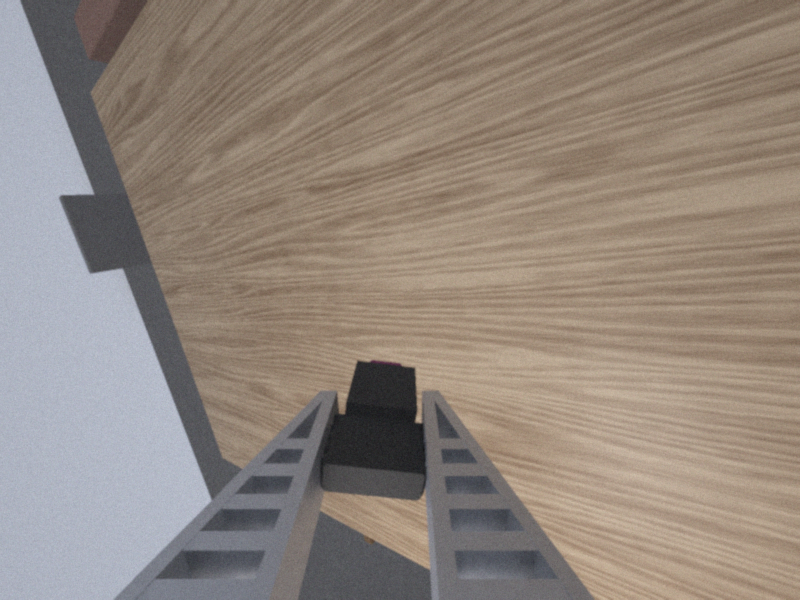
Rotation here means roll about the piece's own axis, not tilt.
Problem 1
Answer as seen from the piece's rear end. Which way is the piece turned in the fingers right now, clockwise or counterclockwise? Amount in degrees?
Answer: Clockwise, 8 degrees
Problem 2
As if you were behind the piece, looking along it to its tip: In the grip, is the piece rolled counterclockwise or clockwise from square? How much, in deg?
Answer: Clockwise, 8 degrees
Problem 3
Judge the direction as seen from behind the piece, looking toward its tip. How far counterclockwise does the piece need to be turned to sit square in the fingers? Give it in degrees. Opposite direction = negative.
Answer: 8
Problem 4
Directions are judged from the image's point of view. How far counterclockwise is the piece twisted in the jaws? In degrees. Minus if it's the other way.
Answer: -8
